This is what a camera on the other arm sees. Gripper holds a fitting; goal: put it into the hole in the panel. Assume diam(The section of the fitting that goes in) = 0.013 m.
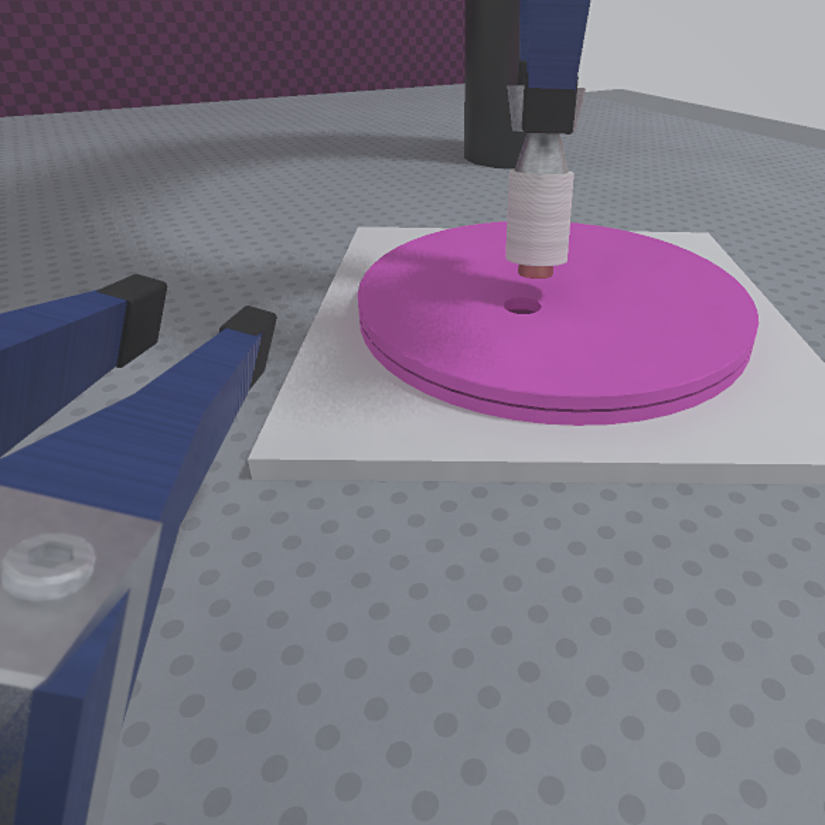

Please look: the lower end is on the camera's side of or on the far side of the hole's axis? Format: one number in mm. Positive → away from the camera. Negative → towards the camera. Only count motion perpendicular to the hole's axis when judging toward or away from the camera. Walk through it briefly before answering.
Lower end at (535, 274), hole at (522, 305)
Gap along the axis ≈ 9.2 mm
Pushed straight in, it lands at (533, 297)
Its miss has a component of 9.3 px away from the camera
Scale that way ≈ 1.18 px/mm
Offset = 9.3 / 1.18 = 7.9 mm
Answer: 7.9
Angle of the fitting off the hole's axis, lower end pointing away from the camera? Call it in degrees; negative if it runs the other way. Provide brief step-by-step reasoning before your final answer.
If it were straight, the fitting would be seen about 66° from end-on
It's seen about 76° from end-on
Its top leans 76 - 66 = 10° away from the camera, so its lower end points towards the camera
Answer: -10
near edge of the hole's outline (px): (521, 314)
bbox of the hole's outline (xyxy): [503, 297, 541, 314]
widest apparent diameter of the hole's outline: 38 px
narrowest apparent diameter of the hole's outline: 17 px
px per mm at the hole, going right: 2.7
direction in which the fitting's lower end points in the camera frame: [-0.03, 0.93, 0.36]
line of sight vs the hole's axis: 63 degrees
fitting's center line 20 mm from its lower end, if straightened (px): (538, 222)
